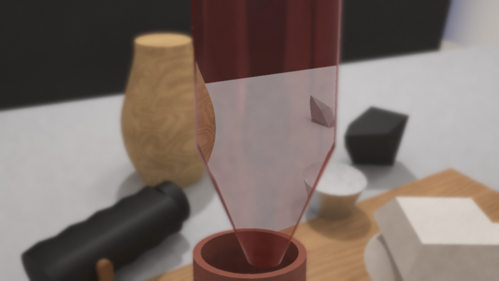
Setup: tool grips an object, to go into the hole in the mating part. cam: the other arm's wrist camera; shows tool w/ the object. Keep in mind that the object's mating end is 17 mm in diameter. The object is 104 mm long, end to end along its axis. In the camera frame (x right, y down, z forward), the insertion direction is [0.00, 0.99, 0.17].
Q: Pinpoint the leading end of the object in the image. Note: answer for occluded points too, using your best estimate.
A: x=264, y=260

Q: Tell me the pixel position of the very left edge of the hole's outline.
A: x=201, y=249

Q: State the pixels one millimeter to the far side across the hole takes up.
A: 2.2

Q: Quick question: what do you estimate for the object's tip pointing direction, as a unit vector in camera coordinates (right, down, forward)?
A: [0.00, 0.99, 0.17]

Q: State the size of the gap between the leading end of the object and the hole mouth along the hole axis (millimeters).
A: 11.7 mm

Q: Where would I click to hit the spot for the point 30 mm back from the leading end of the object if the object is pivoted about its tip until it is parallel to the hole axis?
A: x=266, y=18

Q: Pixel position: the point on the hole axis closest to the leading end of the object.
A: x=249, y=194

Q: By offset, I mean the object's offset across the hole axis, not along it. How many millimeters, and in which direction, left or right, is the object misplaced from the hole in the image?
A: 2.3 mm, right

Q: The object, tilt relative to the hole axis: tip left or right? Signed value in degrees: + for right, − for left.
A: 0

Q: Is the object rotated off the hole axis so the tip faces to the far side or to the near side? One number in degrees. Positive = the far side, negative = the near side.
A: 0

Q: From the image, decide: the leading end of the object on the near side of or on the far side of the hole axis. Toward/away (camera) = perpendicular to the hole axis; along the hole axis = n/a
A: Near side
